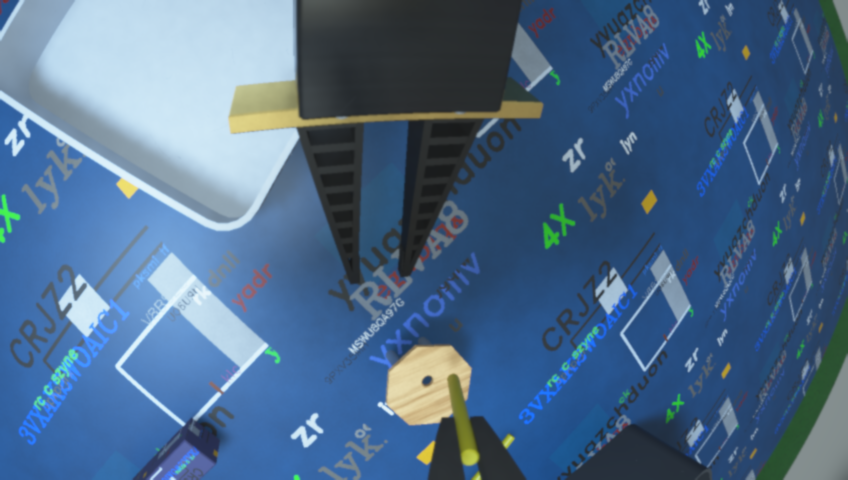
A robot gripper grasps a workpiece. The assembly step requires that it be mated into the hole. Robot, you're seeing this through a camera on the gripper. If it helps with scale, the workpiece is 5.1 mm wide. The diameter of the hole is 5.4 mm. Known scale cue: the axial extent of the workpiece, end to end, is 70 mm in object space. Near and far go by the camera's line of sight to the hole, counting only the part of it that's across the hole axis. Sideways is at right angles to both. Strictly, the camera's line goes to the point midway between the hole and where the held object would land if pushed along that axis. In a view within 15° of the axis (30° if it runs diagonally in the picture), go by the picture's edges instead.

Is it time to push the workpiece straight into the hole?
Not yet. Tilt the workpiece's tail end 11 degrees right and 17 degrees away from the camera, pivoting on its tip. Shift the workpiece 9 mm left and 1 mm away from the camera. Then slide it straight in.
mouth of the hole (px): [428, 381]
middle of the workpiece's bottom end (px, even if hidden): [453, 378]
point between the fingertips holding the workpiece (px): [461, 423]
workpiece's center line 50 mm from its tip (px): [463, 428]
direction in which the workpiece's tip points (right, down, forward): [0.00, 0.00, 1.00]
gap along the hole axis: 13 mm
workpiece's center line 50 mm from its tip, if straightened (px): [512, 437]
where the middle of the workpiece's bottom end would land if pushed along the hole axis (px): [442, 367]
